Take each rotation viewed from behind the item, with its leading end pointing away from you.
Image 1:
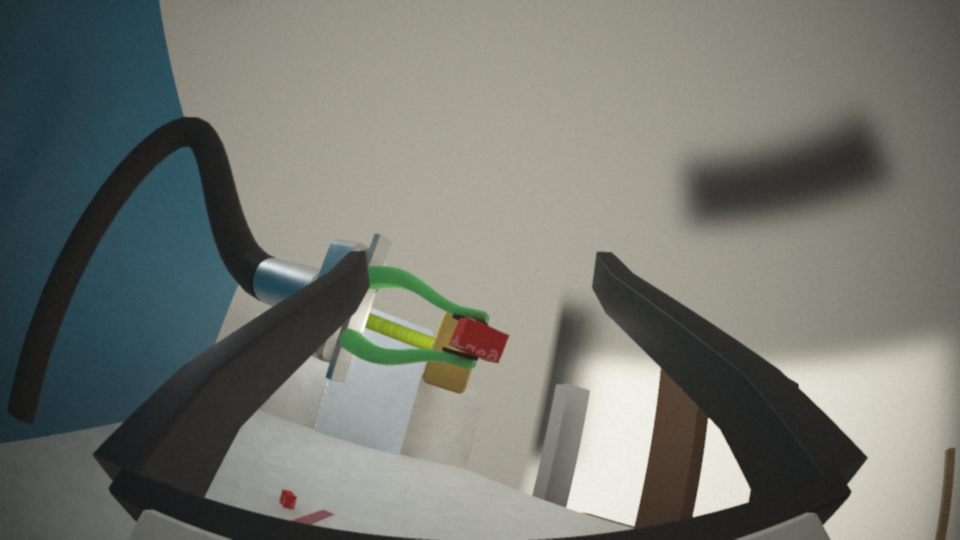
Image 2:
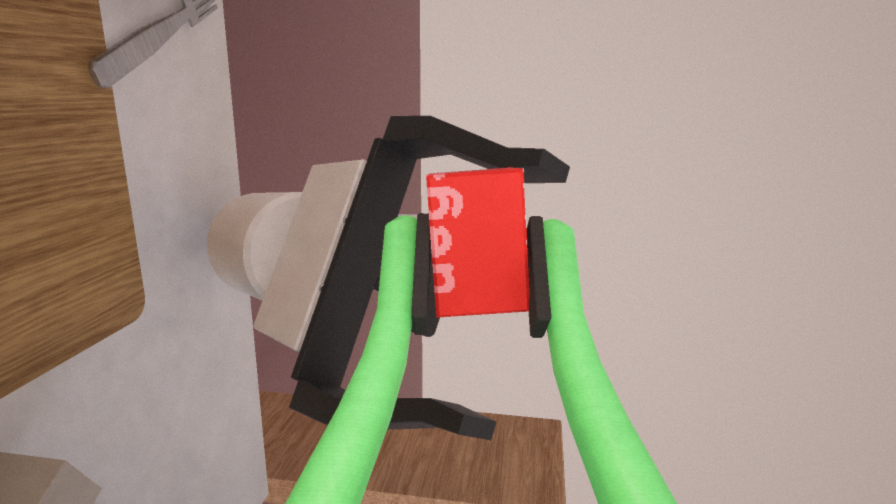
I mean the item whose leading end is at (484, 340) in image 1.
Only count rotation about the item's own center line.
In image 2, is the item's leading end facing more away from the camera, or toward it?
away
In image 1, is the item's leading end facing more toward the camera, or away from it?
toward
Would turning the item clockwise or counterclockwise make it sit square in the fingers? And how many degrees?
clockwise, 5°
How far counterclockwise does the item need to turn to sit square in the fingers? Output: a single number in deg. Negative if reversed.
-5
